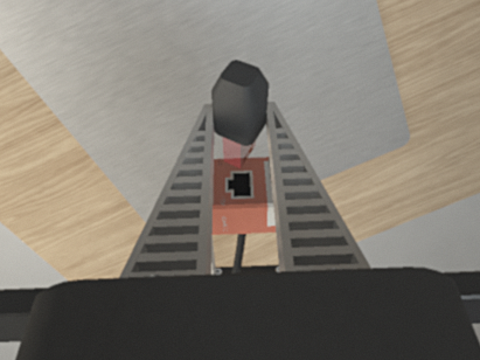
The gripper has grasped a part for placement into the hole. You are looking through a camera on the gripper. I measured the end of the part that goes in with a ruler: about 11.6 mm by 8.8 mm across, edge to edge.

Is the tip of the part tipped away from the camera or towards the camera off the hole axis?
away
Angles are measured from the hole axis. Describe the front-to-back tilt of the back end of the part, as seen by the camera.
Leaning toward the camera
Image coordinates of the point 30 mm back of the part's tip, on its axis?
x=240, y=94
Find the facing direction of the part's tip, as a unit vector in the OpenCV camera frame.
[-0.01, 0.66, 0.75]
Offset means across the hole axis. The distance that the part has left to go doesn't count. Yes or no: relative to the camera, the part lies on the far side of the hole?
No
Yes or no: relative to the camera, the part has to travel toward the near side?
No
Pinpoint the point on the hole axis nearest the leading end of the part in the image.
x=240, y=141
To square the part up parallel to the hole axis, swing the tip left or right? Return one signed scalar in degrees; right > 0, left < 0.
1
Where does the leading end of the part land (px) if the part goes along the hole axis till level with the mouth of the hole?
x=241, y=196
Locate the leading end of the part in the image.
x=240, y=153
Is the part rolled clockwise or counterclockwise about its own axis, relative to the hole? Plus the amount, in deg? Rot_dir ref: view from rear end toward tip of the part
clockwise, 30 degrees
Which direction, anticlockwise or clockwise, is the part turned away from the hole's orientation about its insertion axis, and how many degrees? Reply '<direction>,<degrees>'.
clockwise,30
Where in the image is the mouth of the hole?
x=241, y=184
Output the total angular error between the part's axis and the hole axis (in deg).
6 degrees
